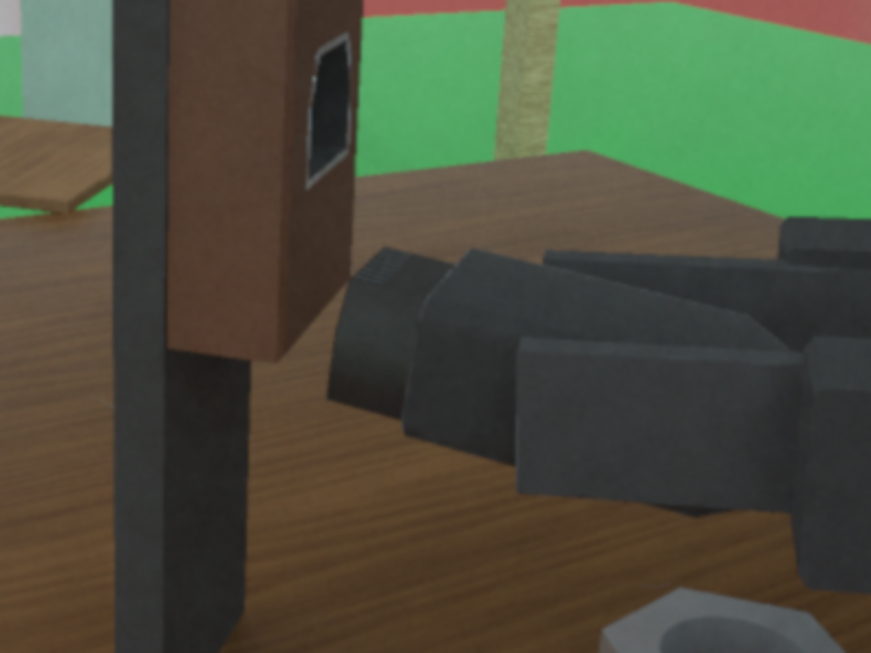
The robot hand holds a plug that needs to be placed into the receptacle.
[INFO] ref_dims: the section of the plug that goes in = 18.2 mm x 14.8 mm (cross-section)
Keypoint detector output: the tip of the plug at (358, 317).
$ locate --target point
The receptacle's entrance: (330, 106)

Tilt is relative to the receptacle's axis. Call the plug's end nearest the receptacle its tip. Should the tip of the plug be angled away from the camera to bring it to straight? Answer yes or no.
no

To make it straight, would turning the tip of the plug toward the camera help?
Yes

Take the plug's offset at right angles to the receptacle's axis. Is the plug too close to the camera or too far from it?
Too close

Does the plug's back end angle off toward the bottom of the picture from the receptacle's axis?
yes

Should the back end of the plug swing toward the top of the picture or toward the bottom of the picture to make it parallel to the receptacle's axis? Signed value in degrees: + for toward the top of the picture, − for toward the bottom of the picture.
+7

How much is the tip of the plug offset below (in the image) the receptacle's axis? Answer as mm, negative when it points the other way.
+26.0

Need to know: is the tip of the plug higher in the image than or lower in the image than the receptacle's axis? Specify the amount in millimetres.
26.0 mm lower
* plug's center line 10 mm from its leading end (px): (435, 337)
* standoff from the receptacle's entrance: 9.3 mm
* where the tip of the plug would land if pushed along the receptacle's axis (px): (285, 307)
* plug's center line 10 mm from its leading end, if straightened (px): (437, 327)
